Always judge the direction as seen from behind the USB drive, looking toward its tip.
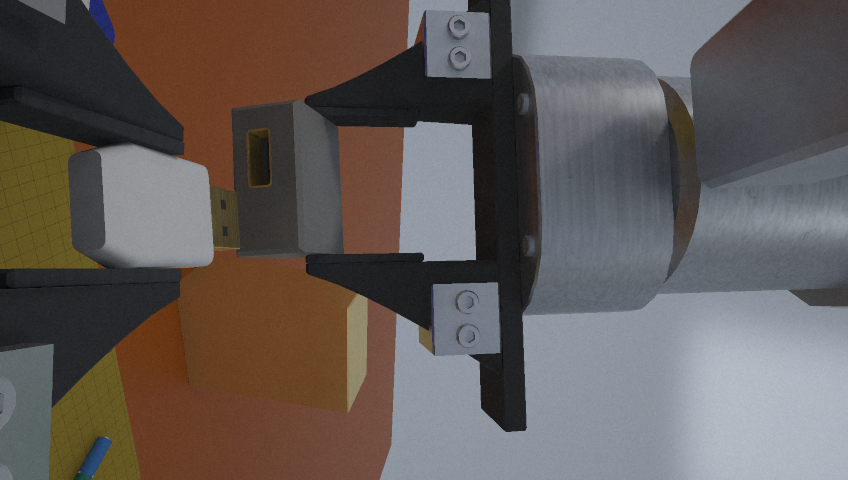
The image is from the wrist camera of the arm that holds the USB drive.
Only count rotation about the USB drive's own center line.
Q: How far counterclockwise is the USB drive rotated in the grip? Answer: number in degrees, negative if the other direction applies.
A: 5
